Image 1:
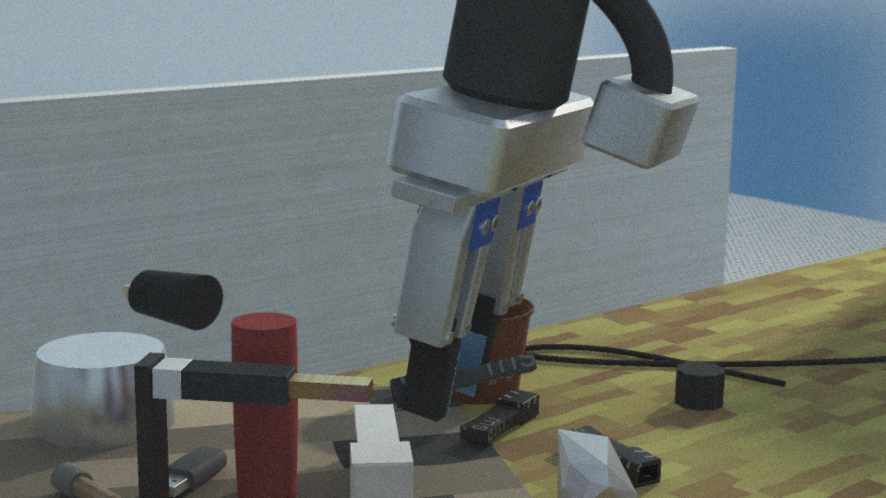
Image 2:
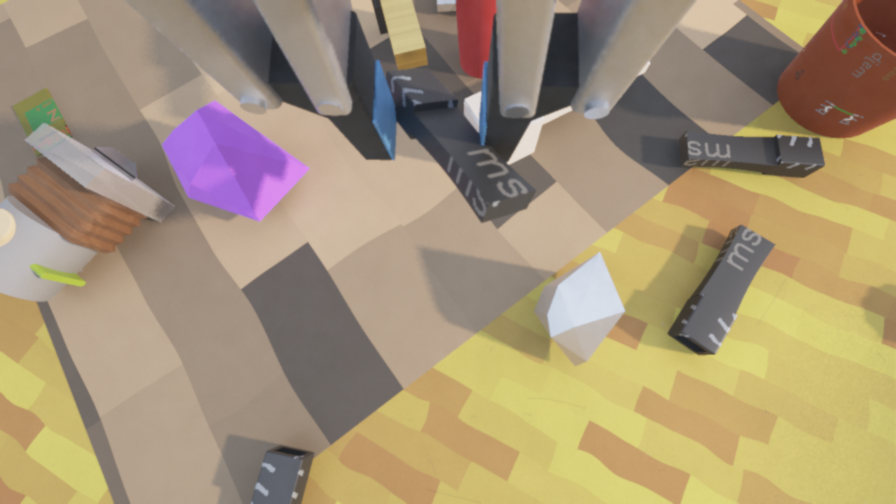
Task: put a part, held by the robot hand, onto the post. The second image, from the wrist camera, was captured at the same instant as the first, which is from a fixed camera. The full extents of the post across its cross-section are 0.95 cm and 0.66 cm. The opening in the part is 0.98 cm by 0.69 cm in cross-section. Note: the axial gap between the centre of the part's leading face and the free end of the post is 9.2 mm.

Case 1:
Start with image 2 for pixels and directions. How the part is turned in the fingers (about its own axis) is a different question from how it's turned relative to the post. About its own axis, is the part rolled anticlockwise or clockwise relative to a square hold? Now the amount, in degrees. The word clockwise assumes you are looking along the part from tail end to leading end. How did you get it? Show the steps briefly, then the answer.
Across its leading end, its midline runs from (384, 88) to (425, 85)
Square in the fingers, that would run from (384, 94) to (426, 79)
So it's rolled about 15° clockwise
=> Clockwise, 15°
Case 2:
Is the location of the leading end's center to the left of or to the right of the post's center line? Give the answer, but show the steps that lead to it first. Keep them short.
Leading end at (405, 86), post at (411, 59)
Gap along the axis ≈ 9.2 mm
Pushed straight on, it lands at (399, 62)
Its miss has a component of 12.6 px to the left
Scale that way ≈ 3.28 px/mm
Offset = 12.6 / 3.28 = 3.8 mm
=> Left
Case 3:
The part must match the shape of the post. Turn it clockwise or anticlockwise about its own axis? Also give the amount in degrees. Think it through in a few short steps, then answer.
Across its leading end, its midline runs from (384, 88) to (425, 85)
Matched to the post, that would run from (385, 97) to (425, 76)
So it's rolled about 22° clockwise
=> Anticlockwise, 22°
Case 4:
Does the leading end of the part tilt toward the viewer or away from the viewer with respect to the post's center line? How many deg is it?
Away, 11°
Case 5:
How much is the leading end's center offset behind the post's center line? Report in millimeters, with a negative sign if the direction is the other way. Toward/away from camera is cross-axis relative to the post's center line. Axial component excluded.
0.0
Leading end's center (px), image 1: (393, 395)
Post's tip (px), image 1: (370, 390)
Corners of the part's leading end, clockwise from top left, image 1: (390, 379), (397, 408), (395, 411), (388, 382)
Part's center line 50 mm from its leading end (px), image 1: (524, 363)
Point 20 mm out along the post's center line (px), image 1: (423, 393)
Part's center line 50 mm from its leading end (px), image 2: (501, 197)
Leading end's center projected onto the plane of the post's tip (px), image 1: (368, 393)
